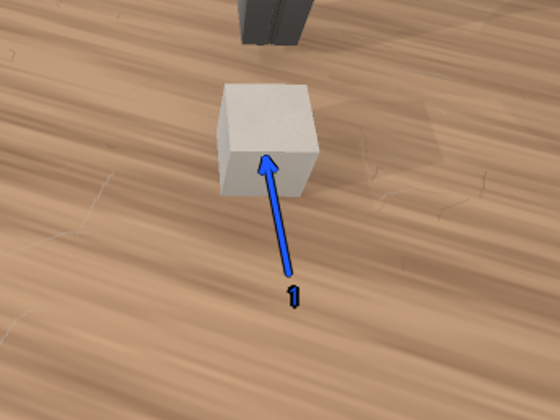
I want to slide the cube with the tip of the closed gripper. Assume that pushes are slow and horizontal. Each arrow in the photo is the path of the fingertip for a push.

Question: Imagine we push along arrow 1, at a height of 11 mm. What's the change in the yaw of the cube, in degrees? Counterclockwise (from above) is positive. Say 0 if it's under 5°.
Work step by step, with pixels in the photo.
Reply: The push goes from (288, 274) to (265, 158).
In the photo, it goes mostly up.
The center of mass is at (263, 141).
The push's line passes through the center of mass.
Pushing up, through the center of mass, slides it with almost no turn.
Answer: 0
